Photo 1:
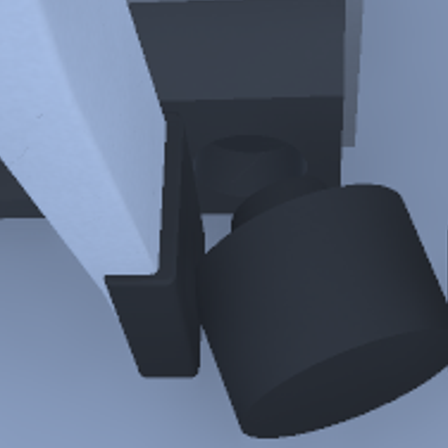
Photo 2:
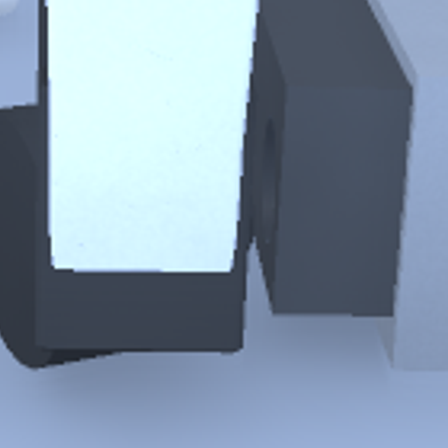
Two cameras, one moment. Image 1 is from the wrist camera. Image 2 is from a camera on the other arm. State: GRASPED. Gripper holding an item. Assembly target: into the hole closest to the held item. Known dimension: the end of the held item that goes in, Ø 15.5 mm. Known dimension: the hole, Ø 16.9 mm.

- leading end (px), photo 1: (278, 206)
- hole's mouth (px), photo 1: (249, 167)
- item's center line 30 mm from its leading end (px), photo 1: (350, 385)
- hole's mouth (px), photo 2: (268, 180)
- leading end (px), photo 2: (229, 204)
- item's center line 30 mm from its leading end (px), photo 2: (13, 240)
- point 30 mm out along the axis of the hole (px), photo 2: (40, 175)
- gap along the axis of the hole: 5.4 mm
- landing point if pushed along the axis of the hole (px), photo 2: (271, 204)
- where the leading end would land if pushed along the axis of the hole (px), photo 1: (279, 173)

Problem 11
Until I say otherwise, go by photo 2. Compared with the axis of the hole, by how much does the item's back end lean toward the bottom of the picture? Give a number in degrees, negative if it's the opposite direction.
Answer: 10

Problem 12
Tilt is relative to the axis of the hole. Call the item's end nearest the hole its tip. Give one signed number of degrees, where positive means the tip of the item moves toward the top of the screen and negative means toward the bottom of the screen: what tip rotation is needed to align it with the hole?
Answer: -10

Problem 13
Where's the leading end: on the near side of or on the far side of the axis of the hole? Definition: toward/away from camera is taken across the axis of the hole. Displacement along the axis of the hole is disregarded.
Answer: near side

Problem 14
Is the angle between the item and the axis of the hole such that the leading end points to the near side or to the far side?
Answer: far side

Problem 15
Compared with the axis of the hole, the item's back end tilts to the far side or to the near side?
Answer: near side

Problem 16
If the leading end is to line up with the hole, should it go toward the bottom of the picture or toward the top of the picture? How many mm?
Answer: up, 3.2 mm

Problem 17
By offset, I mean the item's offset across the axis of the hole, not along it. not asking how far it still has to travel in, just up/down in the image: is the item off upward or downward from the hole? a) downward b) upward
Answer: a

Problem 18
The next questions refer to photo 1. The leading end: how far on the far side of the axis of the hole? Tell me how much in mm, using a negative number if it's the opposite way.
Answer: 1.6

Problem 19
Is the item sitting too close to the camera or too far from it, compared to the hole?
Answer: Too far

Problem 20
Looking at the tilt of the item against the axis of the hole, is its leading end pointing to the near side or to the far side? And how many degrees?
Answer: near side, 2°
